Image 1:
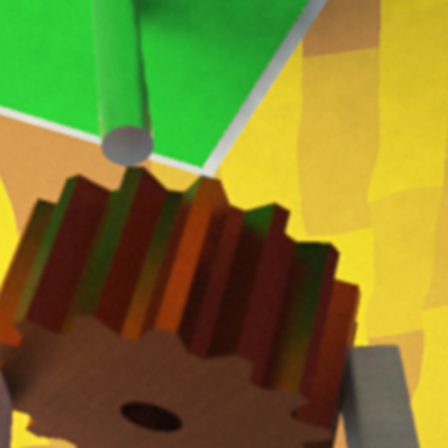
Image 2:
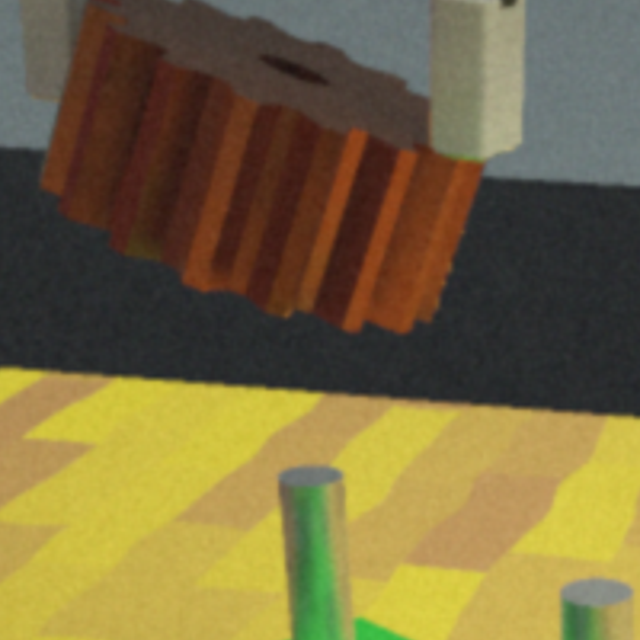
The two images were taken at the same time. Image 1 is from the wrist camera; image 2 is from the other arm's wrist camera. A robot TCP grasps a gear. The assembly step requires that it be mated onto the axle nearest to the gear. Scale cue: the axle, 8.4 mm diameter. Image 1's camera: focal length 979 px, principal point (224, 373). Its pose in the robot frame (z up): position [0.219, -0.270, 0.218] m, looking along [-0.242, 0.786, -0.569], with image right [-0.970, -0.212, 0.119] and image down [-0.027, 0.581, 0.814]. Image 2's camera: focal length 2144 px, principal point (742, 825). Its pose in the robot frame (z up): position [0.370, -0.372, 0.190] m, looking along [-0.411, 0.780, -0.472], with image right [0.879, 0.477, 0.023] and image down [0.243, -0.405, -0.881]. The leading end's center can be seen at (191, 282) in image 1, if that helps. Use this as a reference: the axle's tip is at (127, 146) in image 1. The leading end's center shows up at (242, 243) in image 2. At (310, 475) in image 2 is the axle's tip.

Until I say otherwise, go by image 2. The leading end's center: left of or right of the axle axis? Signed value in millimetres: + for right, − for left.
-6.1

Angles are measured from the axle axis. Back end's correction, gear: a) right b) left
b

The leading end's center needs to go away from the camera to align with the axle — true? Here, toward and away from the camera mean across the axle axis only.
no
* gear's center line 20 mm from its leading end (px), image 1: (155, 404)
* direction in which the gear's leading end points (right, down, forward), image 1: [0.22, -0.86, 0.45]
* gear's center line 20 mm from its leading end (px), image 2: (290, 85)
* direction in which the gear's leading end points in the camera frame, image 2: [-0.38, 0.83, 0.42]
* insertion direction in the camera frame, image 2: [-0.02, 0.88, 0.47]
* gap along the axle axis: 28.8 mm
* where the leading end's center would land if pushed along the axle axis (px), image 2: (262, 467)
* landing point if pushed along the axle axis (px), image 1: (173, 145)

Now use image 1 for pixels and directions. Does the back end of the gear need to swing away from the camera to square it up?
No

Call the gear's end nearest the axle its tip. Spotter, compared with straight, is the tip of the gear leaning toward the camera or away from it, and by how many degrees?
Toward the camera, 7°
